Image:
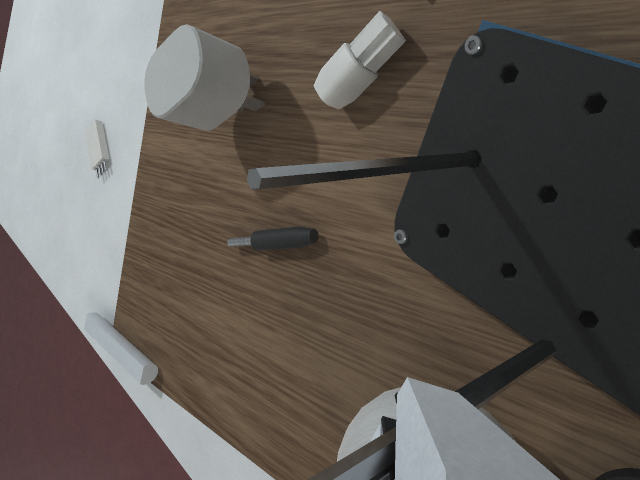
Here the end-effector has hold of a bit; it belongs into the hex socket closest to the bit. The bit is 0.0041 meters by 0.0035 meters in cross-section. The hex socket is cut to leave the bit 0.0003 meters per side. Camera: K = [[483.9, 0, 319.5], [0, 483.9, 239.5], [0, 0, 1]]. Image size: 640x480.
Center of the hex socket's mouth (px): [587, 320]
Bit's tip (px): [546, 348]
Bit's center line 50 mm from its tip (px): [425, 427]
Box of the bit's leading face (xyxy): [537, 339, 556, 357]
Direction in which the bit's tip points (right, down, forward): [0.68, -0.06, 0.73]
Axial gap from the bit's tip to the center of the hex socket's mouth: 21.3 mm
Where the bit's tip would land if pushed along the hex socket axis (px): [581, 320]
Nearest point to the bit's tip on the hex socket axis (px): [553, 347]
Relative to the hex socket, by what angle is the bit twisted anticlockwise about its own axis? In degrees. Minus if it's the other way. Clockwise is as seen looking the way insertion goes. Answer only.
-2
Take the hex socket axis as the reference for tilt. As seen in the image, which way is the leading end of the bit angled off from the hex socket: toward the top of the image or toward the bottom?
bottom
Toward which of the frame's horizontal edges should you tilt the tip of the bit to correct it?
Toward the top edge
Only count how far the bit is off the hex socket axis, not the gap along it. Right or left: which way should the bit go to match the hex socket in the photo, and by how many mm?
Right, 1.4 mm
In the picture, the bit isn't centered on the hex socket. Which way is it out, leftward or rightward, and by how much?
Leftward, 1.4 mm
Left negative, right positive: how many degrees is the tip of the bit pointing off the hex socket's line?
-2°
